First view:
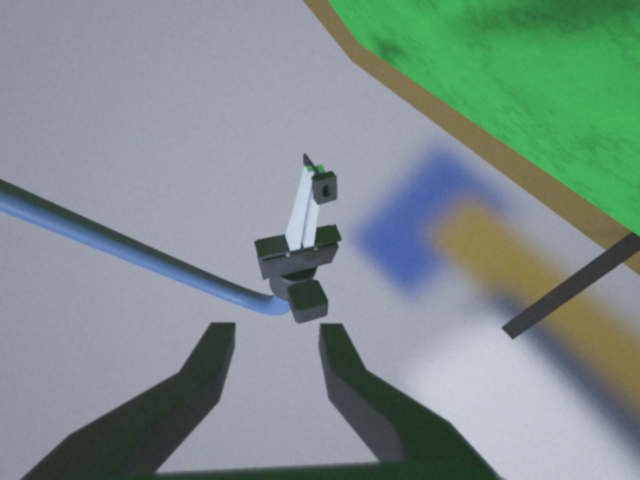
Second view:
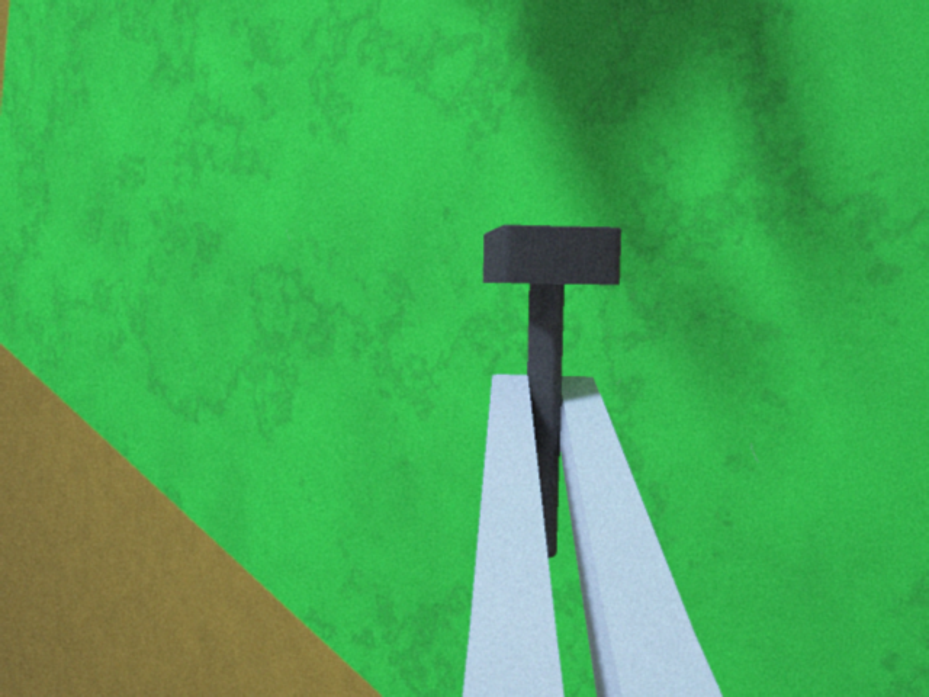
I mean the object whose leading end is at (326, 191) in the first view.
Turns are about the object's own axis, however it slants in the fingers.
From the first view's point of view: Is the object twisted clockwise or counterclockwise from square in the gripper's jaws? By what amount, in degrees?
Counterclockwise, 7°
